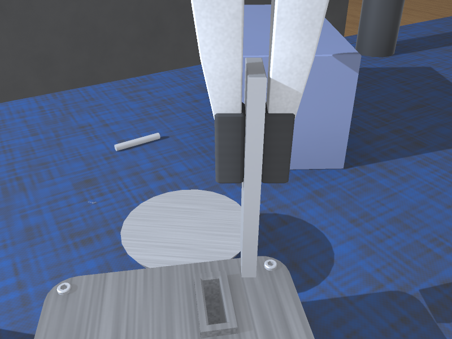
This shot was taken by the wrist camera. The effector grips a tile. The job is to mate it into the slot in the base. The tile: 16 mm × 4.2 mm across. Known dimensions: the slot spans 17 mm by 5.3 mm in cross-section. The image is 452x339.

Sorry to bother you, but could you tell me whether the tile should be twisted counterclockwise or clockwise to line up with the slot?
Counterclockwise
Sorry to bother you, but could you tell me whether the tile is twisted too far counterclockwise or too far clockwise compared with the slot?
Clockwise
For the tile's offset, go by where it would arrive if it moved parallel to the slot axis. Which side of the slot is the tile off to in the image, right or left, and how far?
Right, 10 mm
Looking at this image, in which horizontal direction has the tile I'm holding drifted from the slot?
To the right.
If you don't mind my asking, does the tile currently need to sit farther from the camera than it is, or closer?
closer
